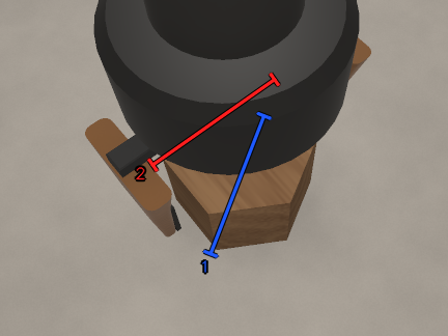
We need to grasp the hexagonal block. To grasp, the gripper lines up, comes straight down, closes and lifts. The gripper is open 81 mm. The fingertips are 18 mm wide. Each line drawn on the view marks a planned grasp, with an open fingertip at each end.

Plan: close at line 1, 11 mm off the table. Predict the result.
It's held firmly, and lifts cleanly.
